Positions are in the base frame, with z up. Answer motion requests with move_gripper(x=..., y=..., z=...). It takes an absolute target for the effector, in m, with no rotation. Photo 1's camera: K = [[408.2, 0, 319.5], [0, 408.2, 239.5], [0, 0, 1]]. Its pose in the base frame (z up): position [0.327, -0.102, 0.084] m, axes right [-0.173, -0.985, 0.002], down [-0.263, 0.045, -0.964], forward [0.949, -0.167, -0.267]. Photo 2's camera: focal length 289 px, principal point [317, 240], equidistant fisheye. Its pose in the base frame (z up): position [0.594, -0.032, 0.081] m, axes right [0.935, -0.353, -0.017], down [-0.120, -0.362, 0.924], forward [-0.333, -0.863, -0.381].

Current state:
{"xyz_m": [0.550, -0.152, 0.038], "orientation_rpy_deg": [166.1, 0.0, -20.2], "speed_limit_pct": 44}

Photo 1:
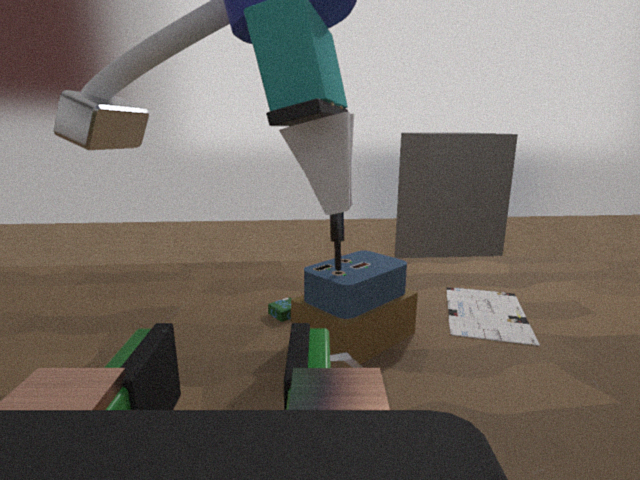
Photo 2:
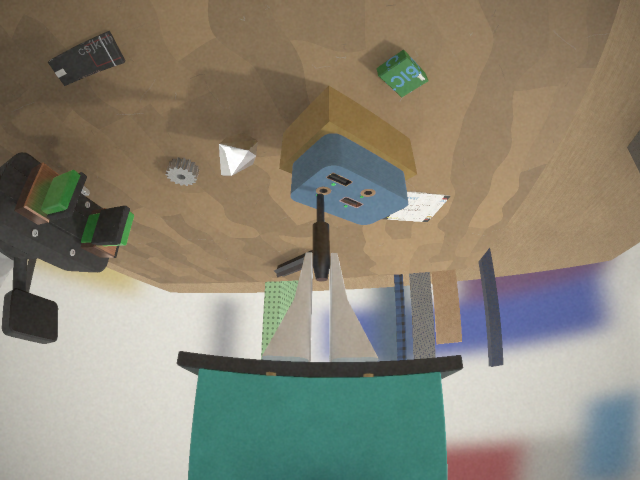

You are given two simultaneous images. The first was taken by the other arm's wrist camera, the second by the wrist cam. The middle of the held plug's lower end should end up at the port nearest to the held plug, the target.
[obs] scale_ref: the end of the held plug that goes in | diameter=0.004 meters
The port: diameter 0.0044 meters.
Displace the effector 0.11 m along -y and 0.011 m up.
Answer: move_gripper(x=0.550, y=-0.262, z=0.049)
